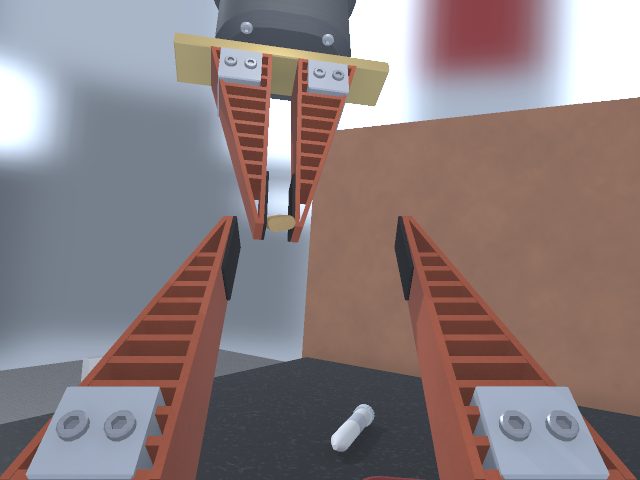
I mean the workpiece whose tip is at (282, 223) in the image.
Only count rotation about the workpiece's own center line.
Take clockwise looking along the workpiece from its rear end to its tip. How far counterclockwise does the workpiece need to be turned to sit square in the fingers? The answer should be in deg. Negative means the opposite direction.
16

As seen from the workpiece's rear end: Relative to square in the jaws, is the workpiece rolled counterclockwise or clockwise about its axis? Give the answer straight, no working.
Clockwise

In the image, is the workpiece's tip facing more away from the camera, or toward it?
Toward

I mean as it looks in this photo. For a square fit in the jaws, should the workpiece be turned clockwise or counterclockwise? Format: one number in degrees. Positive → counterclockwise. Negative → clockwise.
-16

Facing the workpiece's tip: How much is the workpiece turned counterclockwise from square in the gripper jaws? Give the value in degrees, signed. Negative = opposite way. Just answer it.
16
